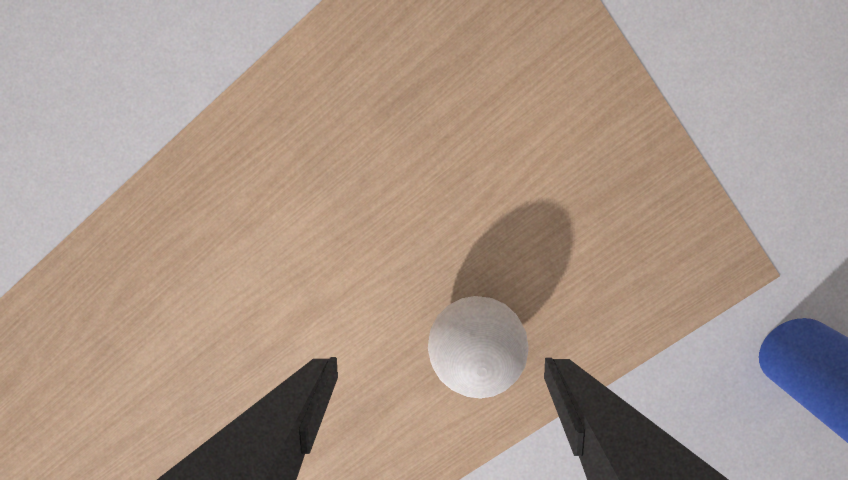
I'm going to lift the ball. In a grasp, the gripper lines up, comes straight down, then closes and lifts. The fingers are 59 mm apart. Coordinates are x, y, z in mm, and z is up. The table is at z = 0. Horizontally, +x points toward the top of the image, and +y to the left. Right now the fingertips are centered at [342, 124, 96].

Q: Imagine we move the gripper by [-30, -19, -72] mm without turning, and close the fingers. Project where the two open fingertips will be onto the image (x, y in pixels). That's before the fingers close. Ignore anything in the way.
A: [415, 345] and [549, 345]

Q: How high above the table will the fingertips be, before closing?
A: 24 mm

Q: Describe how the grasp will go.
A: It's held firmly, and lifts cleanly.

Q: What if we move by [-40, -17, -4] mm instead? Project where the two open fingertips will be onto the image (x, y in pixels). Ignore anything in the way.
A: [399, 474] and [588, 476]
